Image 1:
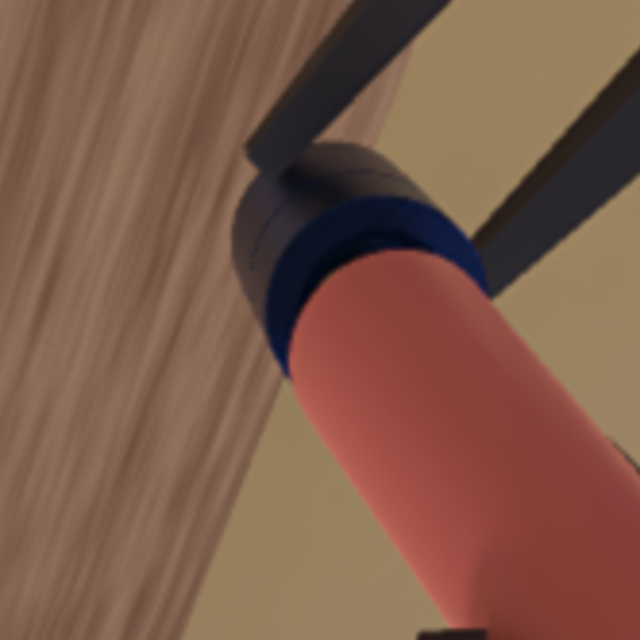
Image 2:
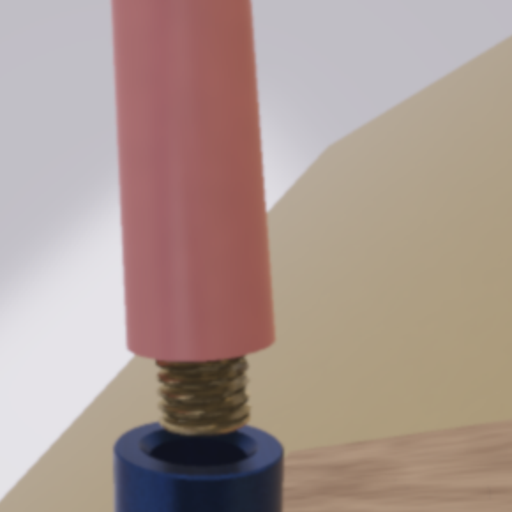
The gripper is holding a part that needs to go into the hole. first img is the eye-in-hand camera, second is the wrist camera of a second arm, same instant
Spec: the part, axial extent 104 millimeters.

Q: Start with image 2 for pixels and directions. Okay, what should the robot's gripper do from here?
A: Swing the part's tail end 4° to the right, pivoting on its tip. Move the part 1.1 mm to the left and 1.8 mm nearer to the camera. Then push it straight in.
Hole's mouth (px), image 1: [378, 307]
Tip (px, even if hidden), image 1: [367, 318]
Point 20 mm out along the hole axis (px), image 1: [409, 351]
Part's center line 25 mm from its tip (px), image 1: [418, 384]
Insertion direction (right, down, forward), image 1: [-0.24, -0.11, 0.96]
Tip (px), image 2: [205, 421]
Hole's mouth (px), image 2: [198, 444]
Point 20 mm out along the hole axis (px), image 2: [199, 328]
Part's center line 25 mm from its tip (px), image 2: [196, 275]
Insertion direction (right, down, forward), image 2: [0.00, 0.98, 0.18]
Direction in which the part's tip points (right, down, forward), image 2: [0.07, 0.98, 0.19]
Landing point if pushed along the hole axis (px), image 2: [204, 441]
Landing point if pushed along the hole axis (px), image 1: [362, 310]

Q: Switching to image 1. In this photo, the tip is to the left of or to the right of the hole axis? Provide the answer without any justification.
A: Left

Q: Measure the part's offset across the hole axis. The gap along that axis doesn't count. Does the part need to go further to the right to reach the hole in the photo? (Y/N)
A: Y
